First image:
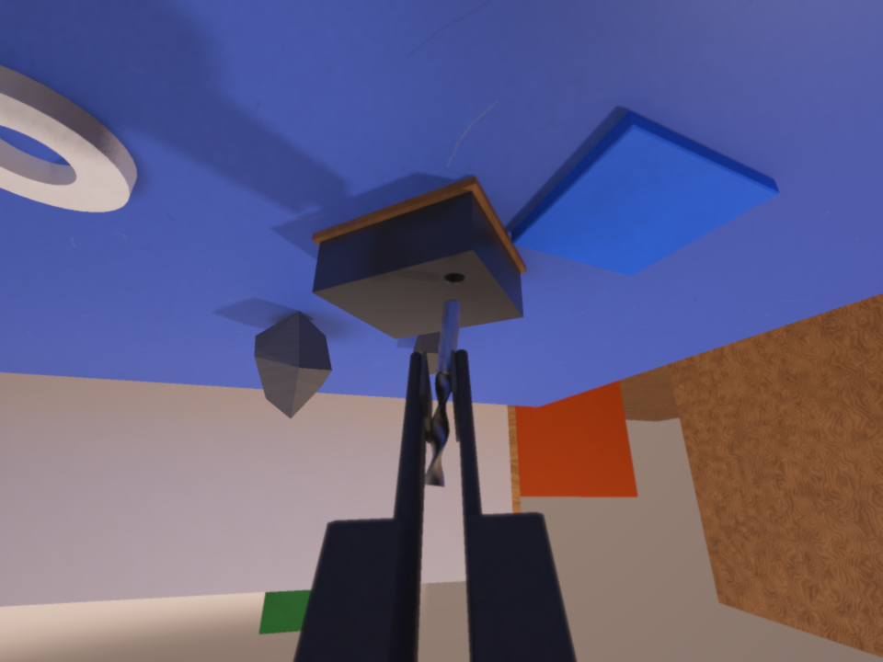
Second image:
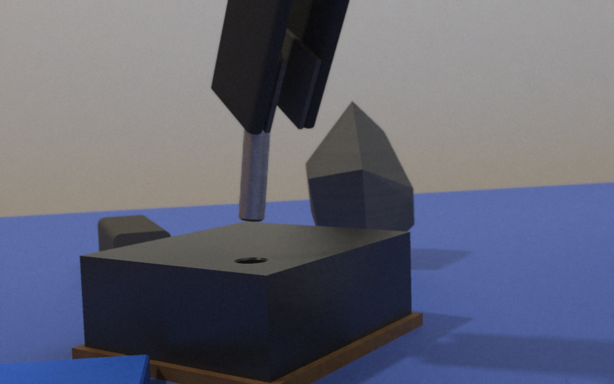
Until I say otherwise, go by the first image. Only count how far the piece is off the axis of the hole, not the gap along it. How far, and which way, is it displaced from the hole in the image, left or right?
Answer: 0.7 mm left

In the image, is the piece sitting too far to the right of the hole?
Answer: No

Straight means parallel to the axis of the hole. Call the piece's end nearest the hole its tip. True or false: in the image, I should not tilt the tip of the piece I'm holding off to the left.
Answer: False

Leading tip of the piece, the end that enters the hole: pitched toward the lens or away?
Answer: Away

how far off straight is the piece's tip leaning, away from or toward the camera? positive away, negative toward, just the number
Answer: +3.1°
